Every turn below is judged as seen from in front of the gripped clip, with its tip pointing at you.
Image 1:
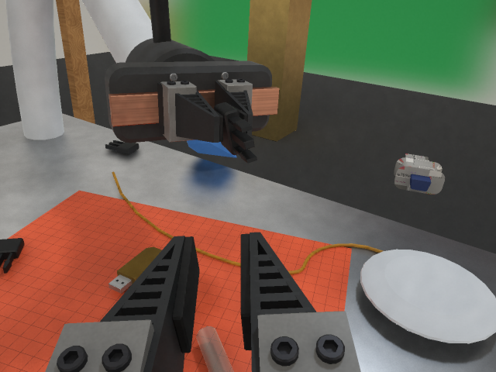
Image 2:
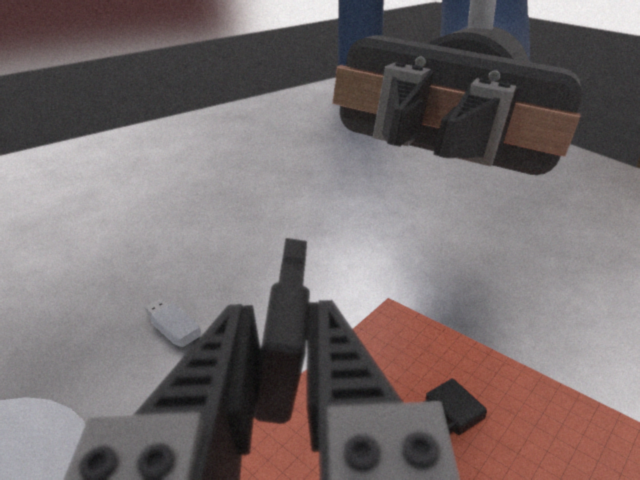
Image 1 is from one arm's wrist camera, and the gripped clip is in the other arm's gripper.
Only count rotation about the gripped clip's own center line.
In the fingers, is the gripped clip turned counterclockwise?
yes
